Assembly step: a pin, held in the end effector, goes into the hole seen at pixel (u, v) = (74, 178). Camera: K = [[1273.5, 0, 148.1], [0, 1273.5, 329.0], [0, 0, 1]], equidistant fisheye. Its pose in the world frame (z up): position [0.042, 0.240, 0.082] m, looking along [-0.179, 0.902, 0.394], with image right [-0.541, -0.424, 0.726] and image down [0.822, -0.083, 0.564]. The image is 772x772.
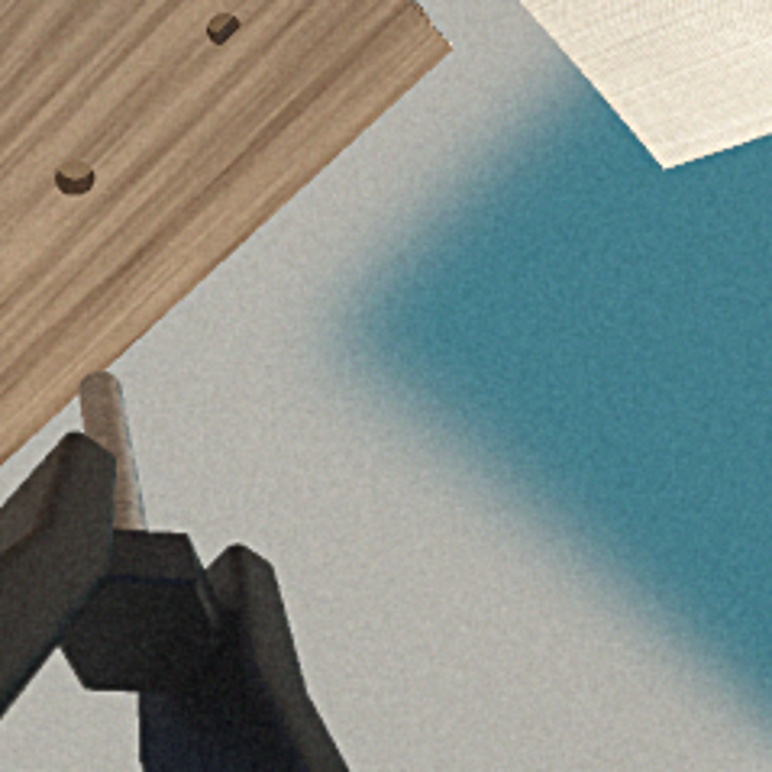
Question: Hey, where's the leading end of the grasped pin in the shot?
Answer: (99, 389)

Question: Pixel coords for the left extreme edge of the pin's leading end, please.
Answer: (78, 390)

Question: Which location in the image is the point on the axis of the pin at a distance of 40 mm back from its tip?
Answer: (139, 634)

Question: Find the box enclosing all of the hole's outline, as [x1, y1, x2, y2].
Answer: [55, 160, 94, 196]

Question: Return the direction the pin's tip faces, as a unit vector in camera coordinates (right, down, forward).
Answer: [-0.11, -0.47, 0.87]

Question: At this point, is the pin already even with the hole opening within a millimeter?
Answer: No

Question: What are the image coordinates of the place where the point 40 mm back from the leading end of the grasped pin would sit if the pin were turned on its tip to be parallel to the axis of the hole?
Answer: (107, 658)

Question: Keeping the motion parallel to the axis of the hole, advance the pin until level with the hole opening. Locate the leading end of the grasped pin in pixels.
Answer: (96, 242)

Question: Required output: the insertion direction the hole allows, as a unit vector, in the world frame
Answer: [-0.56, 0.83, 0.00]

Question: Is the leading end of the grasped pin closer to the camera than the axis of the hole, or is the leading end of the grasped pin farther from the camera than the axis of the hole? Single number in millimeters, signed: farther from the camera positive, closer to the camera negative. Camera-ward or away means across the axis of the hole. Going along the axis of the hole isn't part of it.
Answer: 9.4

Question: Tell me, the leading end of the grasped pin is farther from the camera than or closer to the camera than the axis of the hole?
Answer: Farther

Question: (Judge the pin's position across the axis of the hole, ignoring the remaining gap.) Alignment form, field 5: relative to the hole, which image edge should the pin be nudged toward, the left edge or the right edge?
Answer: Left edge

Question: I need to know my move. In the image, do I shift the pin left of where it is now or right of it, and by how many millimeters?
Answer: Left of it, 2.7 mm

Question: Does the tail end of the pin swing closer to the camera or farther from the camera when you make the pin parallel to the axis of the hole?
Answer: Farther

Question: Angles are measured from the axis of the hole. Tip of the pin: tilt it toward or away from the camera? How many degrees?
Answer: Toward, 4°

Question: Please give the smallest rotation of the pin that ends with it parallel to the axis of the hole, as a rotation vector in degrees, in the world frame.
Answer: [0, 0, 5]

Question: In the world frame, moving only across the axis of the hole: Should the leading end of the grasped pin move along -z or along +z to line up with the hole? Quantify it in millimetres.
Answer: -z, 8.3 mm

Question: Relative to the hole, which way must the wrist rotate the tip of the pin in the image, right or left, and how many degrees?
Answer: Right, 4 degrees

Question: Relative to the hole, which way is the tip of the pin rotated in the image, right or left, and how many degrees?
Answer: Left, 4 degrees
